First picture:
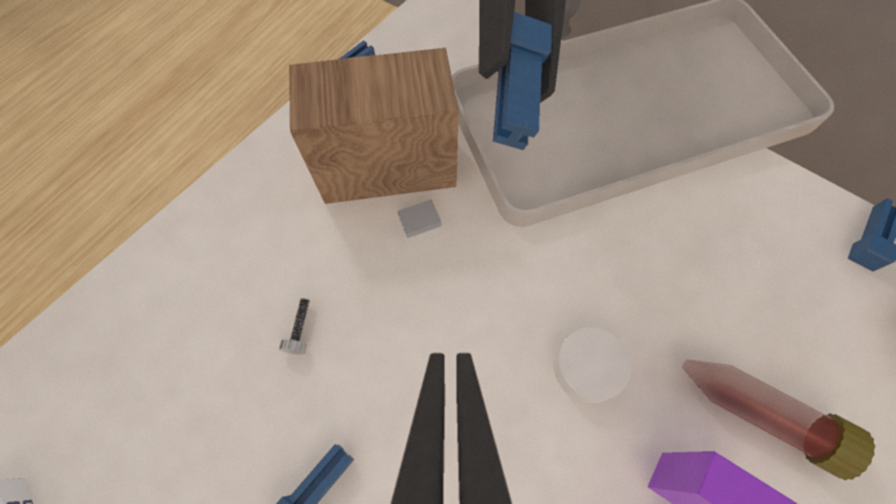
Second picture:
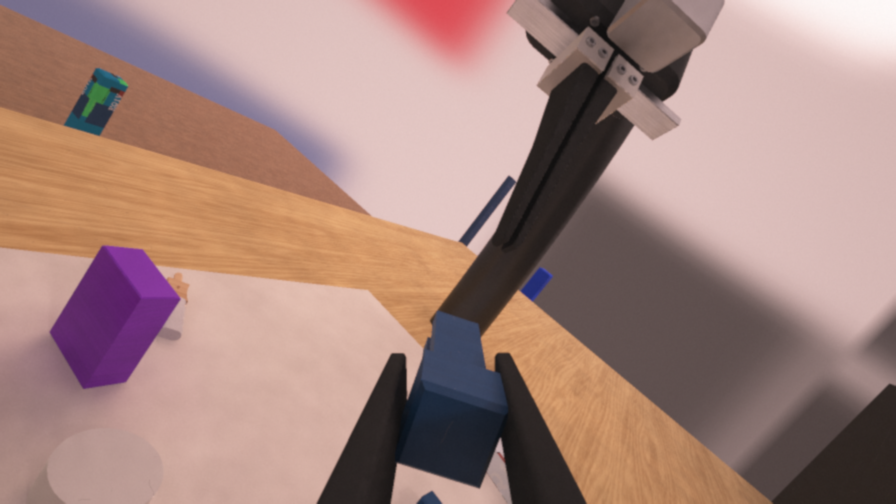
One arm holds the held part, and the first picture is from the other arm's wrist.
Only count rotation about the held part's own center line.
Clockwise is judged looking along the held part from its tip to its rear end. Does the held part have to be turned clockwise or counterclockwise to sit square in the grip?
Clockwise
